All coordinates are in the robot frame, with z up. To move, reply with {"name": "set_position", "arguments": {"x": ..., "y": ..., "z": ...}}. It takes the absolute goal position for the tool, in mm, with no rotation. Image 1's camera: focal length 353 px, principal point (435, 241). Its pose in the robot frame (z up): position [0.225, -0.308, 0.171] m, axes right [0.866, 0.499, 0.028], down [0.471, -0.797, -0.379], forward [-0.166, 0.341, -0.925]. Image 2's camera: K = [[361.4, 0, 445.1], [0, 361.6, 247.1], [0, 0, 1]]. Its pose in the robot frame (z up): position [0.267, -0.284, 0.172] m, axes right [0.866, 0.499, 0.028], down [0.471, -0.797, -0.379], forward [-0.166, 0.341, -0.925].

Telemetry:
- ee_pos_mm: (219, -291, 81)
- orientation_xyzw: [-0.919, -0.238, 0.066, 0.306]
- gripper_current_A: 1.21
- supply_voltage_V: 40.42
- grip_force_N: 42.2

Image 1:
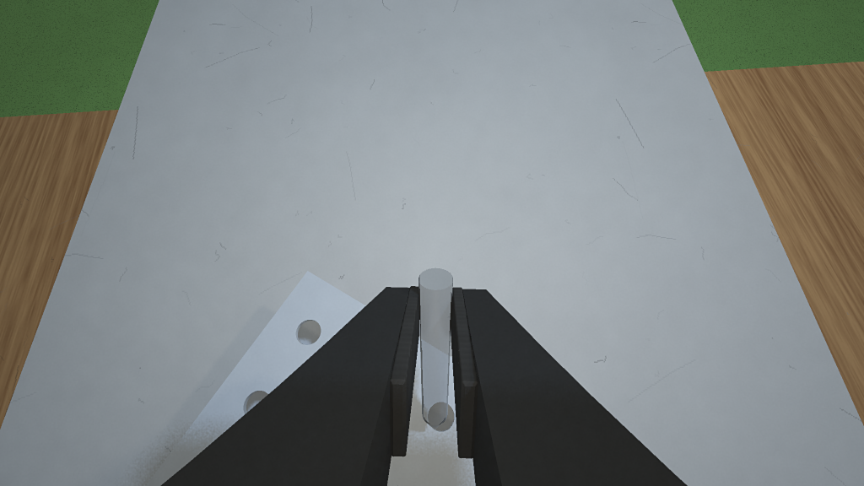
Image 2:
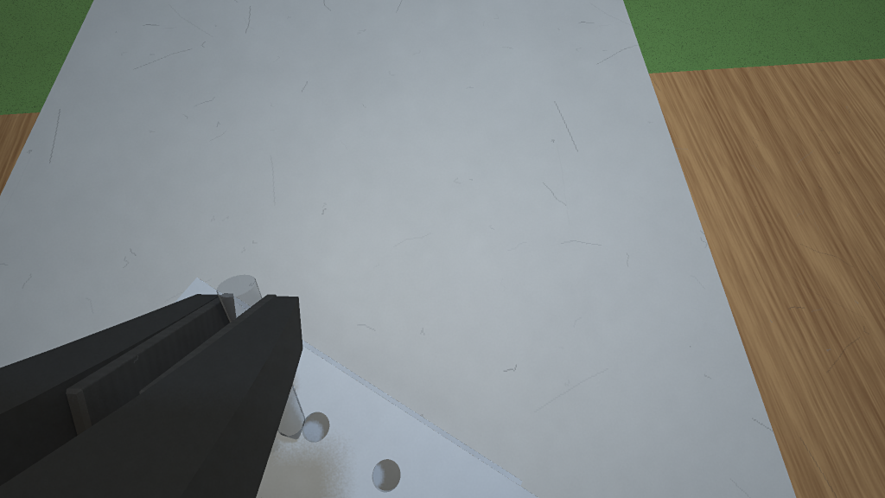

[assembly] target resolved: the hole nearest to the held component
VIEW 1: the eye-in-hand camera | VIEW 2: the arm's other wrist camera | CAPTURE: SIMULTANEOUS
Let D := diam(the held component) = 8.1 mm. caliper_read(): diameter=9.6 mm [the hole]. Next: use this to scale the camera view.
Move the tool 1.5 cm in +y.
{"name": "set_position", "arguments": {"x": 219, "y": -276, "z": 81}}
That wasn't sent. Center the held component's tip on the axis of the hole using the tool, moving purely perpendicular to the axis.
{"name": "set_position", "arguments": {"x": 220, "y": -288, "z": 81}}
